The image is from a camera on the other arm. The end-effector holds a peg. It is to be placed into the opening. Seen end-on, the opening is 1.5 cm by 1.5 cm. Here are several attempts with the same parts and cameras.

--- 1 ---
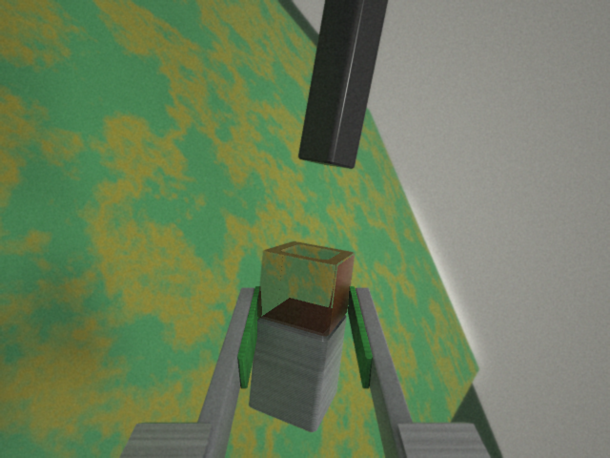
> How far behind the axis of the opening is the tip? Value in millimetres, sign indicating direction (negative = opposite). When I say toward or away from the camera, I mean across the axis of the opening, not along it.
+4

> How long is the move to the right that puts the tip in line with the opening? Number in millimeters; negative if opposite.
-2

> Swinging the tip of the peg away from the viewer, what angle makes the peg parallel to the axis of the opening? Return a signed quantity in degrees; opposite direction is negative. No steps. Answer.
-1.5

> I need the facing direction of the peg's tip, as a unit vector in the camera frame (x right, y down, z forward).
[-0.18, 0.97, 0.17]

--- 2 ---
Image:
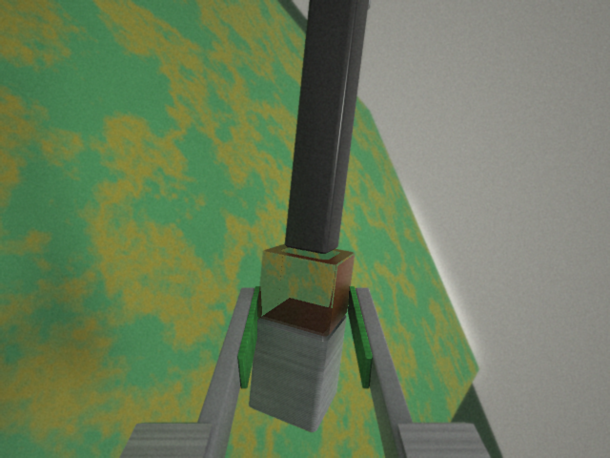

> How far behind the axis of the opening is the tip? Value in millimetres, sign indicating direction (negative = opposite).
0

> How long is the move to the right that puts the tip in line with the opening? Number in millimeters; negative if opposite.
0

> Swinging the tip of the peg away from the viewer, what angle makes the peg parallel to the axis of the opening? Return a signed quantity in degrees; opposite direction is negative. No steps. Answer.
0.0

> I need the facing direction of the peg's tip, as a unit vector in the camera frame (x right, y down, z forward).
[-0.11, 0.98, 0.14]

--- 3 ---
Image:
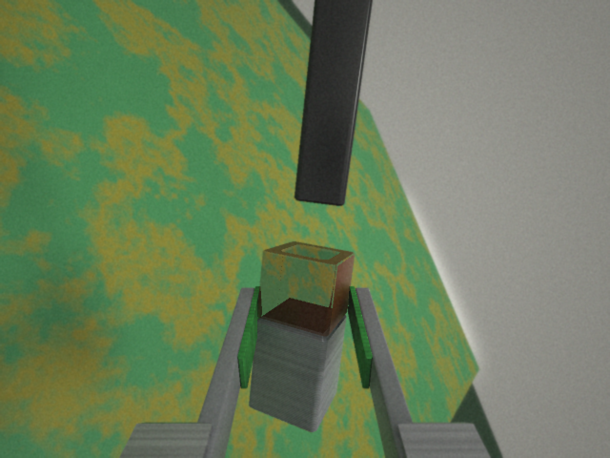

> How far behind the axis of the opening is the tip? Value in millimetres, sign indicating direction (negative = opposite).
-7

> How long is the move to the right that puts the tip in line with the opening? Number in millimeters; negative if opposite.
-1

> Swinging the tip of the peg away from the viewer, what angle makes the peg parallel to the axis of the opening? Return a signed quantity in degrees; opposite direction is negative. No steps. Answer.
-4.6

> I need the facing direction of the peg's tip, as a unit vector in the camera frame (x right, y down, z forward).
[-0.11, 0.97, 0.22]

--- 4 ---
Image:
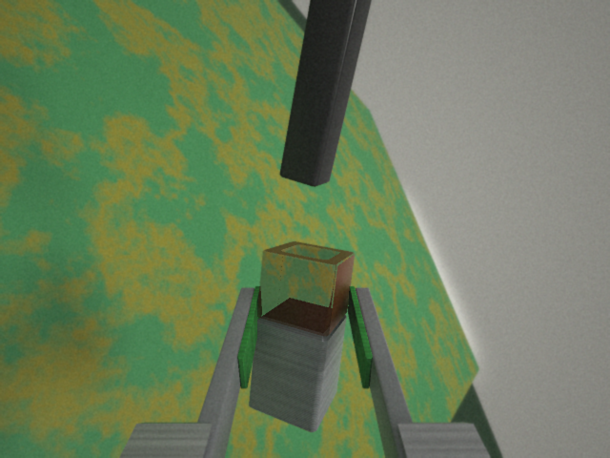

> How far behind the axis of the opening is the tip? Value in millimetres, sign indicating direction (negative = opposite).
+12

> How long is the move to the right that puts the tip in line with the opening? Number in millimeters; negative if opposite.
+5

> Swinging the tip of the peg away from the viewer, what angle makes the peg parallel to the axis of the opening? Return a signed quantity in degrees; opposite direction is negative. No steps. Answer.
-12.7

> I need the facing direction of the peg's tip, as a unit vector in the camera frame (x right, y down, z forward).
[-0.20, 0.91, 0.35]

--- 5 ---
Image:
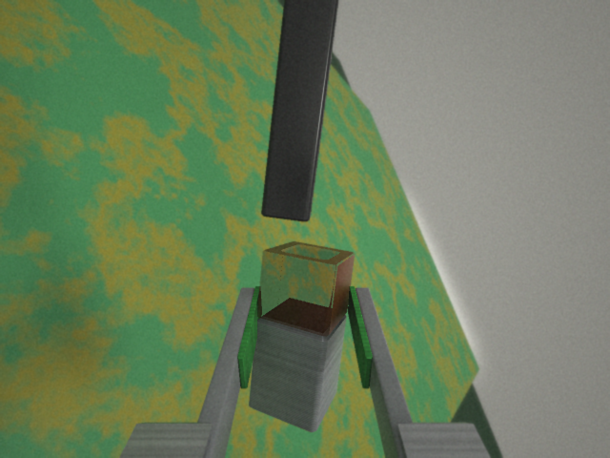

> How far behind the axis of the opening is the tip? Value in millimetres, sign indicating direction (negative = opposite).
-3

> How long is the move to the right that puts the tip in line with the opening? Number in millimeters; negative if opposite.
+9

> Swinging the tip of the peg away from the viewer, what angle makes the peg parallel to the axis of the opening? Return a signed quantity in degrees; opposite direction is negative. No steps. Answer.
-0.4

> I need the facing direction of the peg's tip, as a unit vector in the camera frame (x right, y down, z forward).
[-0.13, 0.98, 0.15]

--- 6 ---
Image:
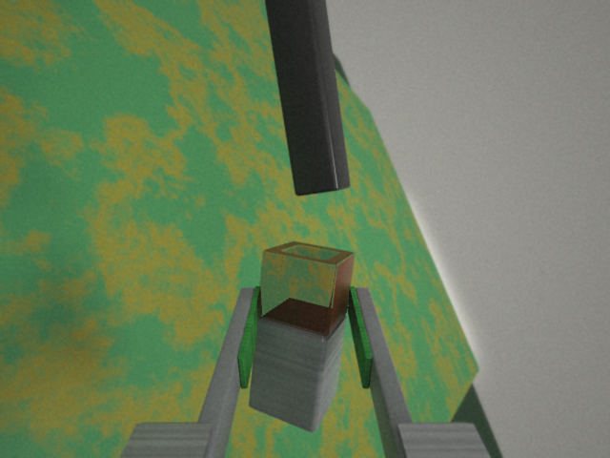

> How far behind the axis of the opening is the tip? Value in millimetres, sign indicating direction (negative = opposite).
-1

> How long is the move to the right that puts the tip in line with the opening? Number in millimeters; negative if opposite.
-2

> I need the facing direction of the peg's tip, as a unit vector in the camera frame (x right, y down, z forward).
[0.15, 0.98, 0.13]

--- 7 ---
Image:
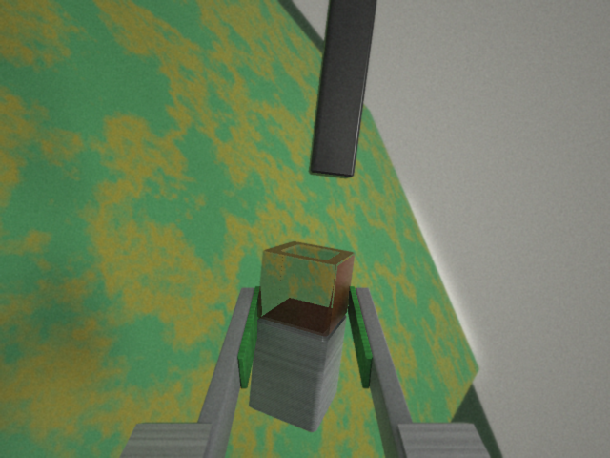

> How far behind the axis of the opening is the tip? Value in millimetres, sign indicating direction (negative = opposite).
+9

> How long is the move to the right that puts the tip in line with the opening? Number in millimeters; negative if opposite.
-3

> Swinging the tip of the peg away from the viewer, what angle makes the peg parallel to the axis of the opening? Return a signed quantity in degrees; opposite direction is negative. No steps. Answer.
+1.9

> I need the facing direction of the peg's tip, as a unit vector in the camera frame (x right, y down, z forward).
[-0.12, 0.99, 0.11]

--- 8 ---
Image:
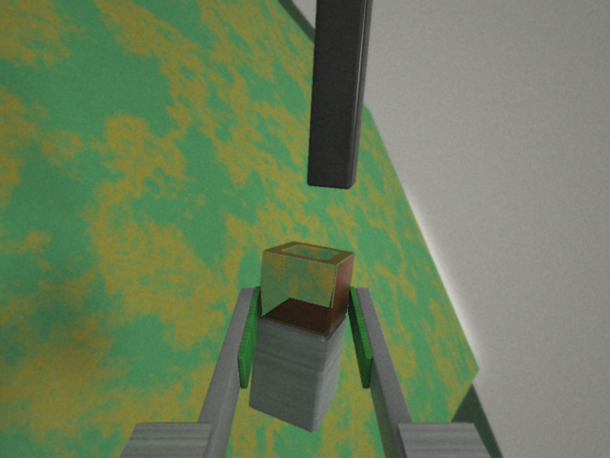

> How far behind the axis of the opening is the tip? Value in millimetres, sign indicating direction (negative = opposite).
+6

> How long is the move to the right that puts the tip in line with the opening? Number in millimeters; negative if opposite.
-4

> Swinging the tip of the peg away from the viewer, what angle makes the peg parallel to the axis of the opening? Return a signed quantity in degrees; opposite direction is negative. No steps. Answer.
-7.8

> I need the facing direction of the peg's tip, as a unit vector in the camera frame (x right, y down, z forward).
[-0.05, 0.96, 0.27]
